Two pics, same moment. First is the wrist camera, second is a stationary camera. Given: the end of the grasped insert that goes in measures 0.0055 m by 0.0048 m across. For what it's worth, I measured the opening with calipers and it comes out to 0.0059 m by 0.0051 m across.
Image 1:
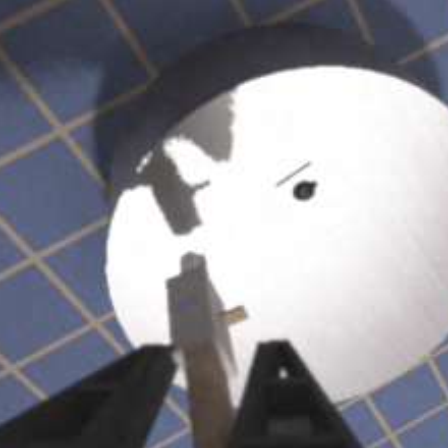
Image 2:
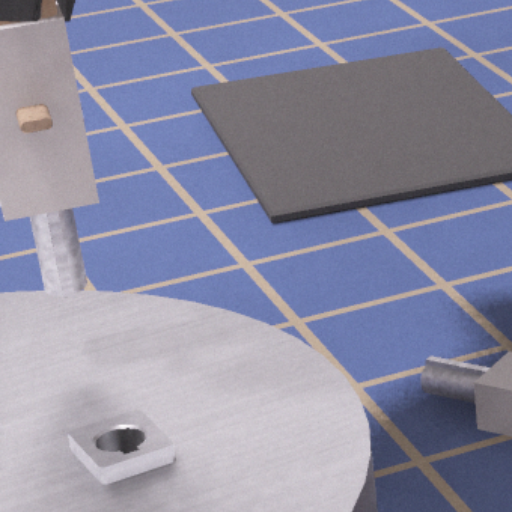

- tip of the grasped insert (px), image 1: (190, 259)
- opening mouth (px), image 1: (304, 191)
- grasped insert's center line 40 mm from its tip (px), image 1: (210, 400)
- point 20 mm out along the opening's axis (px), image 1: (326, 237)
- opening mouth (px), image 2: (120, 437)
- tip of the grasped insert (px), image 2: (66, 287)
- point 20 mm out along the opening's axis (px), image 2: (92, 263)
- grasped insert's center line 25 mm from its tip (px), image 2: (24, 79)
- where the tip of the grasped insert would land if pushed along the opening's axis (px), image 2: (74, 335)
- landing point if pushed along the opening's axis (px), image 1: (188, 244)
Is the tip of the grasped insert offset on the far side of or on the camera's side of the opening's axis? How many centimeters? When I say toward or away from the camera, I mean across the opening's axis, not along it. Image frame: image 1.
far side, 0.4 cm
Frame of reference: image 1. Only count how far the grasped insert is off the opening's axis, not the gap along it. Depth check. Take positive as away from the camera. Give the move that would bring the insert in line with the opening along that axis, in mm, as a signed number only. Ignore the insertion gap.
-4
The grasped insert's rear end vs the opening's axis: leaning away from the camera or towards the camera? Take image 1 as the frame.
away
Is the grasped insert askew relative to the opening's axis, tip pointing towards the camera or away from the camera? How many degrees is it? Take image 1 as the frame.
towards, 1.8 degrees
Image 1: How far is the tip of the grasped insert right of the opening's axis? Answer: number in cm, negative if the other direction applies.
-2.6
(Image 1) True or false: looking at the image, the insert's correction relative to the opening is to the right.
True
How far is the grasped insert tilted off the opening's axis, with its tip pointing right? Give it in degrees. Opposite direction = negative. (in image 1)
0.8
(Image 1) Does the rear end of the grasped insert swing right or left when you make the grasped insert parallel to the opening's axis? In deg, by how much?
right, 0.8 degrees
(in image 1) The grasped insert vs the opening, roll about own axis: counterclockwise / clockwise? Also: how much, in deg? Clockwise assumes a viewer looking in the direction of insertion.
clockwise, 14.2 degrees
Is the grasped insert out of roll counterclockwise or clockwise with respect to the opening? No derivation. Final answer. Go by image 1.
clockwise
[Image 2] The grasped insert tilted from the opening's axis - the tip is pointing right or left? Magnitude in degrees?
right, 1.8 degrees
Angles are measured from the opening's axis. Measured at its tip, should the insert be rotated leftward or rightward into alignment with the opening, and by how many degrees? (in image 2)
Leftward, 1.8°
